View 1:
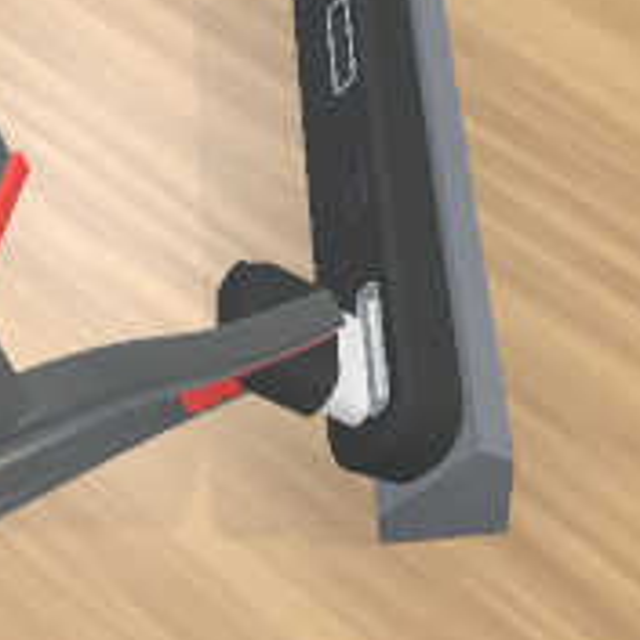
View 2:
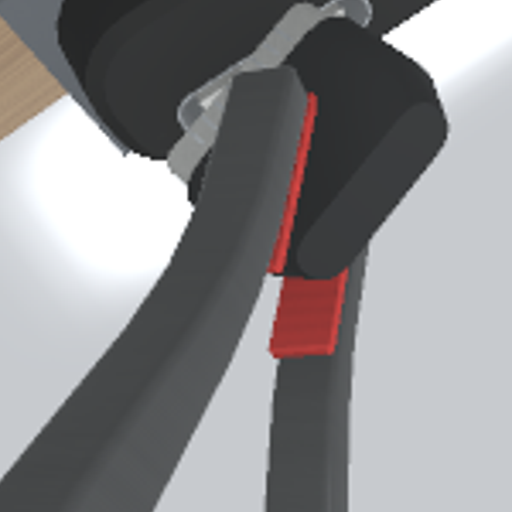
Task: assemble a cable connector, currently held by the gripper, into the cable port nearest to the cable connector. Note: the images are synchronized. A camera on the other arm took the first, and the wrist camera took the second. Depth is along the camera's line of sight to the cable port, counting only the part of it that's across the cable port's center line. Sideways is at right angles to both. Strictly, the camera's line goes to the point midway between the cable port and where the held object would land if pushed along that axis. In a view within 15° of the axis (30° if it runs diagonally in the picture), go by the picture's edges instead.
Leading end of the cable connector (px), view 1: [357, 372]
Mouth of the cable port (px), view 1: [371, 347]
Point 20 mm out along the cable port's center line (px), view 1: [279, 316]
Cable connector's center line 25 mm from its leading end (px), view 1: [237, 314]
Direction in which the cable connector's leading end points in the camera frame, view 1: [0.80, 0.37, 0.47]
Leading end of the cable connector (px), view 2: [244, 89]
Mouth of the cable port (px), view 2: [277, 62]
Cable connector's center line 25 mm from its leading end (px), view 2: [365, 184]
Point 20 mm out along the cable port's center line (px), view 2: [348, 155]
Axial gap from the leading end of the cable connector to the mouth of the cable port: 3 mm
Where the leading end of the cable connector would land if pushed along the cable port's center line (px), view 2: [236, 77]
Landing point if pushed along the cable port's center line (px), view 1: [369, 375]
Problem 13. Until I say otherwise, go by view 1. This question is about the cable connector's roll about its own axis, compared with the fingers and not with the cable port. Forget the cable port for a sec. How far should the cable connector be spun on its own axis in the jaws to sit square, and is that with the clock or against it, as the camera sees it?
16 degrees with the clock
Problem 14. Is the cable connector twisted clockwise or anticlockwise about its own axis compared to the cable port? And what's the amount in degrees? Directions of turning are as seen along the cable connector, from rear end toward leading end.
Anticlockwise, 12°
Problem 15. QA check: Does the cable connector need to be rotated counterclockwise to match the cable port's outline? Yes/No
No
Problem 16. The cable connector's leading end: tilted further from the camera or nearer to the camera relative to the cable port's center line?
Nearer
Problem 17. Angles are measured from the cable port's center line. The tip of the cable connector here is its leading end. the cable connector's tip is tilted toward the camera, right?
yes
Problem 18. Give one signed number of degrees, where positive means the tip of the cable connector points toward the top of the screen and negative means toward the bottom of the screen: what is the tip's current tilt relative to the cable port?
-7
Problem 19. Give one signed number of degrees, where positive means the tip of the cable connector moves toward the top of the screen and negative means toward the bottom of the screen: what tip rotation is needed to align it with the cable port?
7
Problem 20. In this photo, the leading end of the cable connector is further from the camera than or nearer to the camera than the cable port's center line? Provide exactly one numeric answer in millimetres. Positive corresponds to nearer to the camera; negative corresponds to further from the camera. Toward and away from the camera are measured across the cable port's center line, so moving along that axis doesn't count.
+2
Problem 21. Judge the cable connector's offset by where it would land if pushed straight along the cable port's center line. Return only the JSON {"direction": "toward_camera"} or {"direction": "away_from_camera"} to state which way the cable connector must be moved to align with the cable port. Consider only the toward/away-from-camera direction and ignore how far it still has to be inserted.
{"direction": "away_from_camera"}
